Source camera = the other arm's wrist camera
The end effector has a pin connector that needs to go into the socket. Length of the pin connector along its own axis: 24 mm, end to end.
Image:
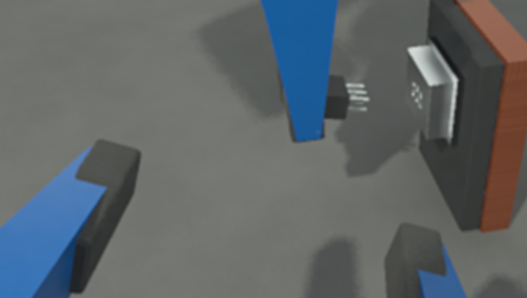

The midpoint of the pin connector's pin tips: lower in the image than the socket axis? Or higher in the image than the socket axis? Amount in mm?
0 mm
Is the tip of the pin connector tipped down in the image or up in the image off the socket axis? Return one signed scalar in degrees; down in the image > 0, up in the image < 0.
10
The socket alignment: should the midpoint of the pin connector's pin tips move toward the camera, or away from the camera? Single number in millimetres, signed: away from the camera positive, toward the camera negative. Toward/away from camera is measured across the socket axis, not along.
4
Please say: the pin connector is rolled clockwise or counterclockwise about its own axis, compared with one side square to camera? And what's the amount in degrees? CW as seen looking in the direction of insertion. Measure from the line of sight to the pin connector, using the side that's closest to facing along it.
clockwise, 33°
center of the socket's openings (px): (416, 93)
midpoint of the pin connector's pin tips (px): (364, 98)
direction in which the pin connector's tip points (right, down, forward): [0.97, 0.03, 0.25]
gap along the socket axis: 17 mm
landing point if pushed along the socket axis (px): (419, 91)
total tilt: 11°
